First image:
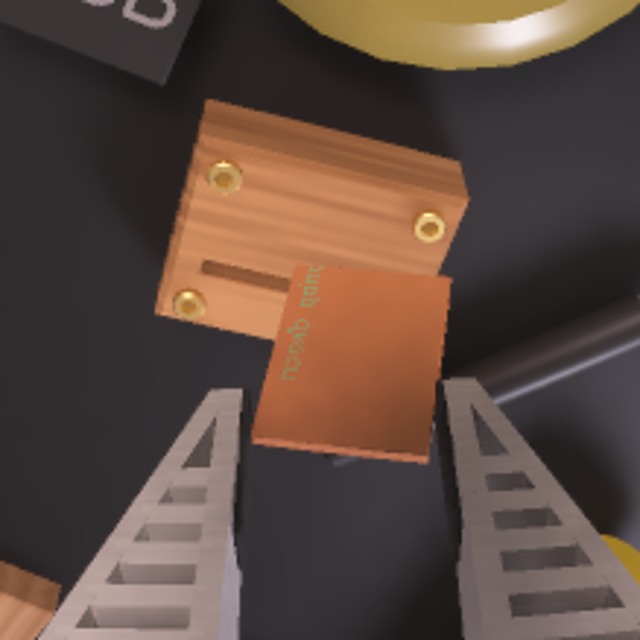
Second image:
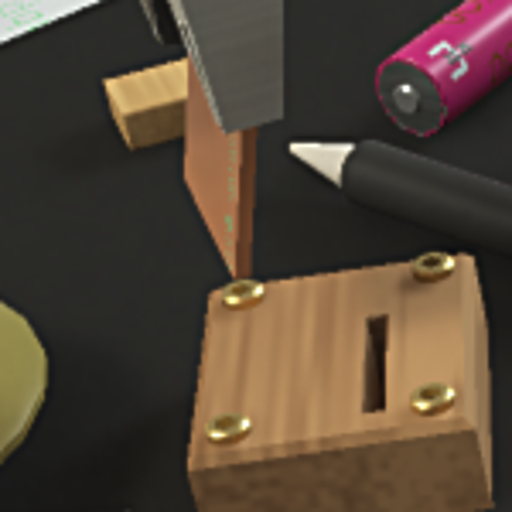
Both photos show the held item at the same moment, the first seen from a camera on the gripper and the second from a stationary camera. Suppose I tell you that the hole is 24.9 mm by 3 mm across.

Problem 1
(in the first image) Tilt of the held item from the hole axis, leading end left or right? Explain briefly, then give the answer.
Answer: Leading end at (372, 274)
30 mm back along its center line: (340, 438)
If it were straight, that would be at (384, 409)
The difference has a component of 42.8 px left
At about 7.54 px/mm, that's 42.8 / 7.54 = 5.7 mm
Its rear end leans asin(5.7 / 30) = 11° that way, so its leading end points right
Answer: right
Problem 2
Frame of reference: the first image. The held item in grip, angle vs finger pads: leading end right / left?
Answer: right
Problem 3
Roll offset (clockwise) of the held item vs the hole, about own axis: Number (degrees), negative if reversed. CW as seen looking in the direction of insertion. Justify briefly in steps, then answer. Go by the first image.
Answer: Across its leading end, its midline runs from (296, 267) to (450, 280)
Matched to the hole, that would run from (298, 250) to (445, 297)
So it's rolled about 19° counterclockwise
Answer: -19
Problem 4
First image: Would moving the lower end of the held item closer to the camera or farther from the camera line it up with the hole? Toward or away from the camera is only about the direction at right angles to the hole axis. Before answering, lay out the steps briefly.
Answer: The first image: leading end at (372, 274), hole at (270, 282)
The second image: leading end at (216, 228), hole at (374, 362)
Let g be the gap along the axis, d the offset away from the first image's camera, and s the offset to the right in the first image
s ≈ 16.7 mm
In the first image it looks -1.9 mm out along the axis: 0.6 g + 0.8 d - 0.06 s = -1.9
In the second image it looks 22.3 mm out along the axis: 0.86 g + 0.09 d + 0.5 s = 22.3
Solving: g = 17.7 mm, d = -14.4 mm
Answer: farther
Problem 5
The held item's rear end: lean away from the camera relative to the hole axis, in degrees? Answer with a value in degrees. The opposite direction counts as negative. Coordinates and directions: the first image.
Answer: 12
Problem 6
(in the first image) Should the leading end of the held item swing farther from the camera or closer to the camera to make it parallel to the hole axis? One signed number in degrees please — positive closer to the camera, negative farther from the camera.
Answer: -12
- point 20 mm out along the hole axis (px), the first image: (267, 357)
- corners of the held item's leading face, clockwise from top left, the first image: (295, 263), (451, 276), (450, 285), (296, 272)
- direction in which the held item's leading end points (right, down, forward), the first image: [0.23, -0.70, 0.68]
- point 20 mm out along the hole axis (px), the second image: (345, 235)
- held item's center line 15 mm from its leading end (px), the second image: (220, 136)
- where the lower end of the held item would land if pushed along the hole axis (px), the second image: (244, 338)
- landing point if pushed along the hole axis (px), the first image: (366, 212)
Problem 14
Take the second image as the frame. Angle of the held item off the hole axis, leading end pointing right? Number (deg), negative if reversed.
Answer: -13
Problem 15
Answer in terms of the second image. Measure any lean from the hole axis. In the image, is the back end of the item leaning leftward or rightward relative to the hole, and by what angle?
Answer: Rightward, 13°
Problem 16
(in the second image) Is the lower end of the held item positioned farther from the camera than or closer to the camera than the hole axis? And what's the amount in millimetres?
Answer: farther, 14.5 mm
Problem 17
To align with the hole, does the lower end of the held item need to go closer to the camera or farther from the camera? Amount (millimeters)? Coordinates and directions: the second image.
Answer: closer, 14.5 mm
